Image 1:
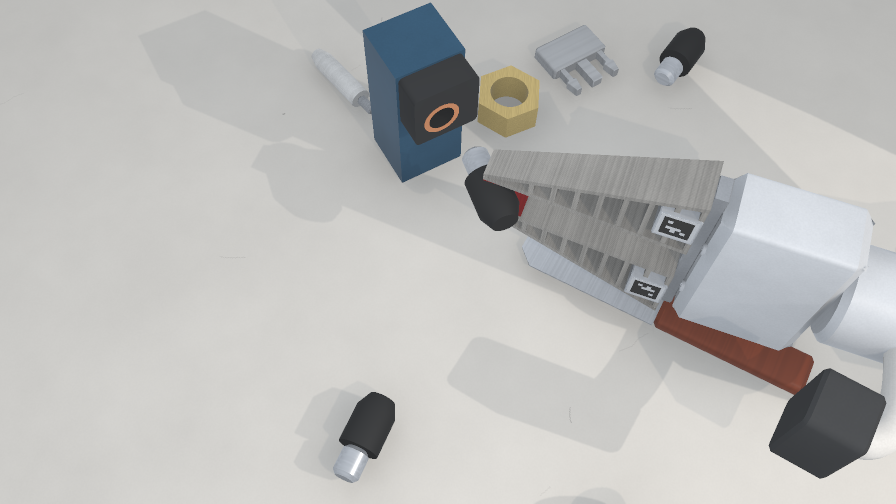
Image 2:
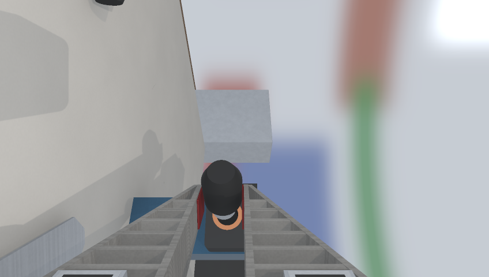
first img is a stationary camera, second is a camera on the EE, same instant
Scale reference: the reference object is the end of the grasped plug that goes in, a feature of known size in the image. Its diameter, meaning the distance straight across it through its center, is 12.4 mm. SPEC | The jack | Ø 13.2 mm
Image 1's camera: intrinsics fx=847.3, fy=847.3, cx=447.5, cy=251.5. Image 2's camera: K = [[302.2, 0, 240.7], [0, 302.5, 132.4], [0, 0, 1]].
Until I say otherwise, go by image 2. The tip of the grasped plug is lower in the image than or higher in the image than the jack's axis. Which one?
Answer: lower

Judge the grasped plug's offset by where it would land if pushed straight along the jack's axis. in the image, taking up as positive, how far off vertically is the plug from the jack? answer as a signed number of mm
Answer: -3.4 mm

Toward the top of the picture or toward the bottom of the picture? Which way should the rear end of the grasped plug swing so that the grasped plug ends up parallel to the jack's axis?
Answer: down
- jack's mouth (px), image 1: x=441, y=117
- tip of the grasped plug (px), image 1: x=473, y=152
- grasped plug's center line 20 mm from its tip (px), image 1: x=489, y=187
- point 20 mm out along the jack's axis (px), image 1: x=463, y=149
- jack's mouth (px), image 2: x=227, y=214
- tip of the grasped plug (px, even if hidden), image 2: x=224, y=209
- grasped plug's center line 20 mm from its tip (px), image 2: x=222, y=192
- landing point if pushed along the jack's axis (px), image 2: x=226, y=220
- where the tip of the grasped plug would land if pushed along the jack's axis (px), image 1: x=448, y=116

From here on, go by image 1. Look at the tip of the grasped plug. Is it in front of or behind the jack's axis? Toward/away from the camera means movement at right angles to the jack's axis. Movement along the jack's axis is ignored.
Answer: behind

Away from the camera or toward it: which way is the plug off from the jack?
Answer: away

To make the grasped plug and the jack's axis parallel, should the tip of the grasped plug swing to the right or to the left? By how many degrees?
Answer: 9° left

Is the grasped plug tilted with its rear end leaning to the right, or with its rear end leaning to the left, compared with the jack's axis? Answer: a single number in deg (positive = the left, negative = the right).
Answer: 9
